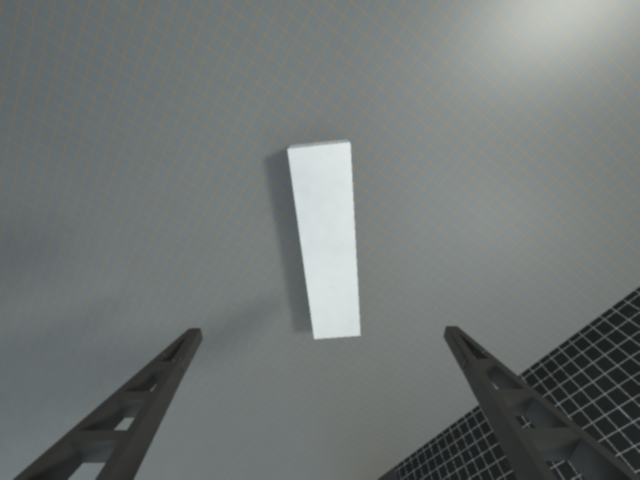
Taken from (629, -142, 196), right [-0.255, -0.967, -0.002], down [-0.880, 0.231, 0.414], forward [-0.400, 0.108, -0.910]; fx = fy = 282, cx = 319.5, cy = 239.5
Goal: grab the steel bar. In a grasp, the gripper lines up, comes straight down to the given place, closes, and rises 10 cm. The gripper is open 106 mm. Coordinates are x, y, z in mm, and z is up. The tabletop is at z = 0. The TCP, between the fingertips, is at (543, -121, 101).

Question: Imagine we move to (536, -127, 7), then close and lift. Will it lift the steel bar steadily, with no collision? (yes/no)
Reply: yes
